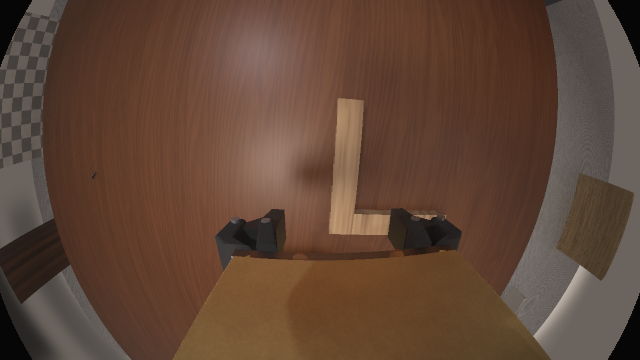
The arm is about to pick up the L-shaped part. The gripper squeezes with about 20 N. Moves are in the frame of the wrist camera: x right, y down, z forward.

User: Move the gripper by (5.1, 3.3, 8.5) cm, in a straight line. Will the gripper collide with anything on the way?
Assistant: Yes

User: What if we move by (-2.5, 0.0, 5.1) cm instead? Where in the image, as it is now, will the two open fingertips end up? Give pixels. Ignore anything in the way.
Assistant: (265, 210) and (338, 211)

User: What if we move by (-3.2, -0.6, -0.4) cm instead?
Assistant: (229, 212) and (334, 215)
